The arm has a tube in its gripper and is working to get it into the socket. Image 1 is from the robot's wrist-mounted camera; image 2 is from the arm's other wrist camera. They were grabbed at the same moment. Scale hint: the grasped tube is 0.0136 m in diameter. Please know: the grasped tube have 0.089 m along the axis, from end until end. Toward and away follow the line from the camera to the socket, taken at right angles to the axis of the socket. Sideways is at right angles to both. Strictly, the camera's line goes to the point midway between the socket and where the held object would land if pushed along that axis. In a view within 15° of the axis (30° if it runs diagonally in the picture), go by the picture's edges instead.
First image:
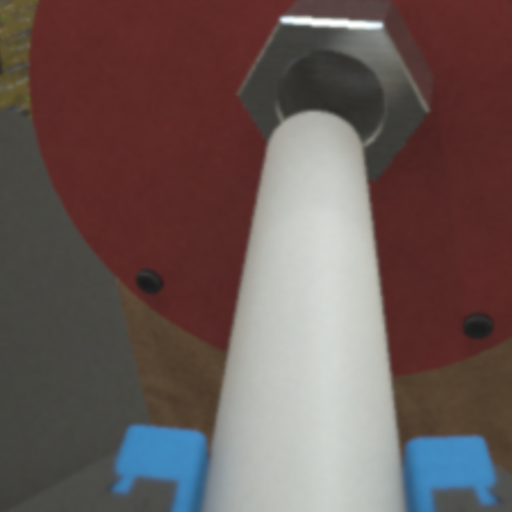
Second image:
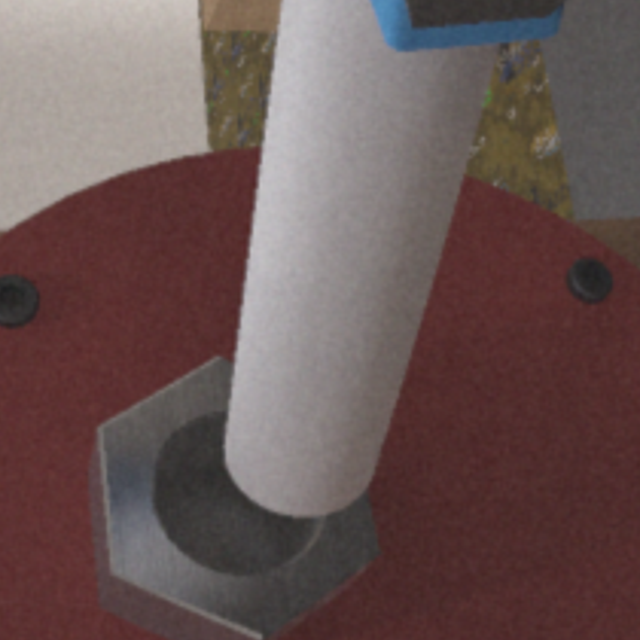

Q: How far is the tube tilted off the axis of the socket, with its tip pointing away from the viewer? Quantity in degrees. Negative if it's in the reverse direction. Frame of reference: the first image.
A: 8.3
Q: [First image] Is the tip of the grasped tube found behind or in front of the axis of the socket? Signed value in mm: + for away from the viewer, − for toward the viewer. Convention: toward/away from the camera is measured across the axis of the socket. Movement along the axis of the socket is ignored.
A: 3.4
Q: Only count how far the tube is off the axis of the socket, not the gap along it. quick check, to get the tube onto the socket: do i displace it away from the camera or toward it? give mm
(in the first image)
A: toward the camera, 3.4 mm
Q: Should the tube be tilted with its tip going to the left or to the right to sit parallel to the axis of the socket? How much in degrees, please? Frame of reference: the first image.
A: Right, 8.7°
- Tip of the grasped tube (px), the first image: x=314, y=156
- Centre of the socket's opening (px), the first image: x=330, y=104
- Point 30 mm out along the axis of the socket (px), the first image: x=280, y=209
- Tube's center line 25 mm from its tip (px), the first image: x=311, y=251
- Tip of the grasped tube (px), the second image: x=300, y=452
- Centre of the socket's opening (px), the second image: x=240, y=491
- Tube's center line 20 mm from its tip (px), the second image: x=330, y=315
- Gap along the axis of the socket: 10.4 mm
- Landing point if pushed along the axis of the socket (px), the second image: x=276, y=490
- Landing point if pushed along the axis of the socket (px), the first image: x=328, y=124
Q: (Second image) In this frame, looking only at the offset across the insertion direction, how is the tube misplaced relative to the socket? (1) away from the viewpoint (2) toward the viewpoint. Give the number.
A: 1
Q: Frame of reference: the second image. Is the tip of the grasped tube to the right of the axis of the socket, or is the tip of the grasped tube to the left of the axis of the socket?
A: Right
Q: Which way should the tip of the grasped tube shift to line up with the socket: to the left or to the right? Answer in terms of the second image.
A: Left
